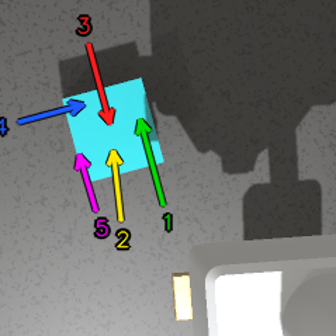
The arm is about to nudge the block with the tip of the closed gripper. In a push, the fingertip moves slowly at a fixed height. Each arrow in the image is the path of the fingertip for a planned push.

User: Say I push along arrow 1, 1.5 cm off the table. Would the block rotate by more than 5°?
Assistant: Yes.

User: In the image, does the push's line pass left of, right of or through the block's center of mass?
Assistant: Right of it

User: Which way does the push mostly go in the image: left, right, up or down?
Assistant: up
